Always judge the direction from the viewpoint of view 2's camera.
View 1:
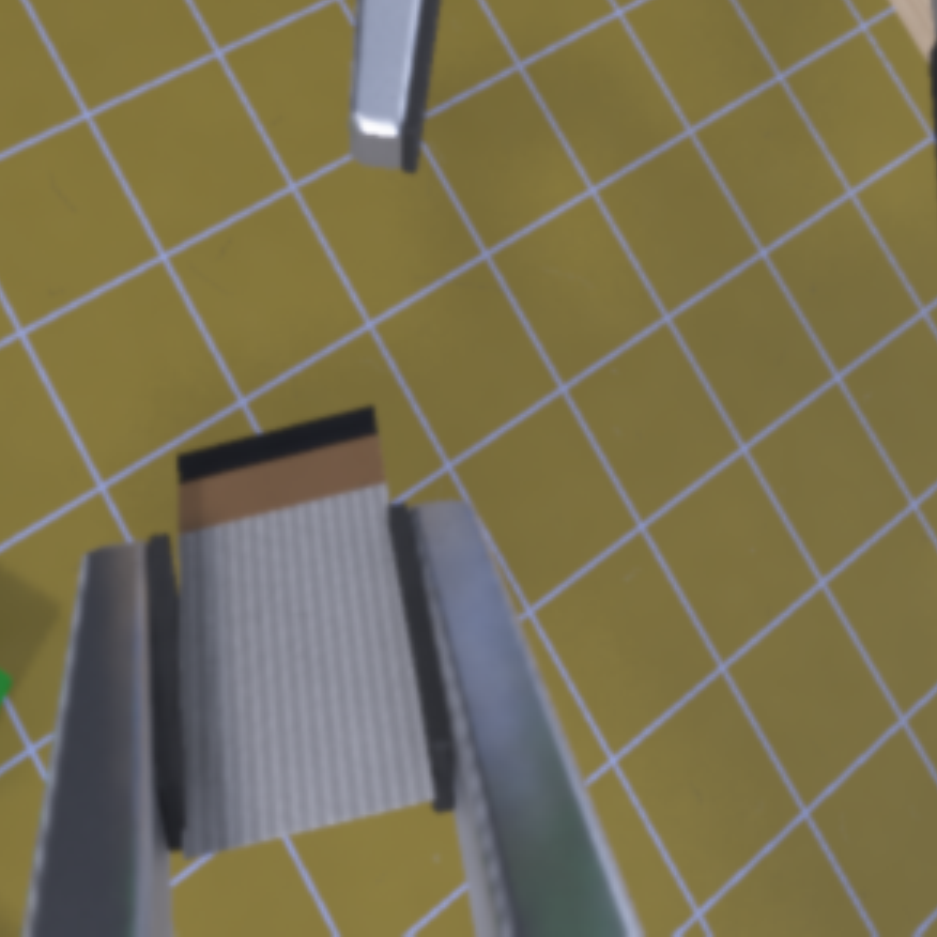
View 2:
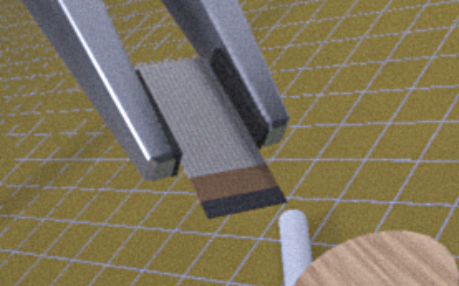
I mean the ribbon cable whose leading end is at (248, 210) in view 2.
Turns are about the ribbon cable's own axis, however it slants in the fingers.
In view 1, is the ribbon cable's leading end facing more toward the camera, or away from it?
Away
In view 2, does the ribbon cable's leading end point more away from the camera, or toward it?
Toward
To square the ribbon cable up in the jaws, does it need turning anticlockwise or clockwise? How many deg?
11 deg anticlockwise
